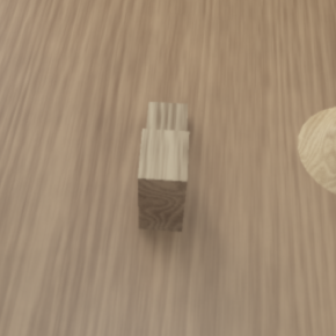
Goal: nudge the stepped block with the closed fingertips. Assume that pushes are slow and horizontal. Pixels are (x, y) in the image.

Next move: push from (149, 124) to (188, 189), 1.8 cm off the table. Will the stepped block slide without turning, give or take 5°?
No
